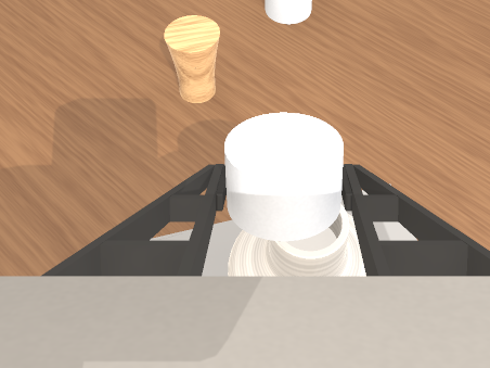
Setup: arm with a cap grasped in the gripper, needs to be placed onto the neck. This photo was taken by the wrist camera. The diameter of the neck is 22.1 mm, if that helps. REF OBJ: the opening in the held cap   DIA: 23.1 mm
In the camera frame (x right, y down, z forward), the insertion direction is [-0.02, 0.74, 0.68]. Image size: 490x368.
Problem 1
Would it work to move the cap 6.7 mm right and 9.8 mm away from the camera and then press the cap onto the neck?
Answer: Not yet. Tilt the cap's top 16.2° towards the camera, pivoting on its lower end. Then make that move, and slide it straight on.

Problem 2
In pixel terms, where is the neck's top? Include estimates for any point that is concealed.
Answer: [309, 221]

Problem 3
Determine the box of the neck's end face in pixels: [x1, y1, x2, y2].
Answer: [270, 189, 347, 256]

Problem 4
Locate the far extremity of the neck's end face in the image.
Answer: [310, 189]

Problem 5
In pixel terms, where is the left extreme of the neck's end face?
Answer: [270, 218]

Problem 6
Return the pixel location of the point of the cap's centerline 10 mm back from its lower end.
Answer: [284, 168]

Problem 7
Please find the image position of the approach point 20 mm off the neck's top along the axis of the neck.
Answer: [312, 177]

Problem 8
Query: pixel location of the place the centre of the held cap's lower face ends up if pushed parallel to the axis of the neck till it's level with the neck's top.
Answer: [282, 252]
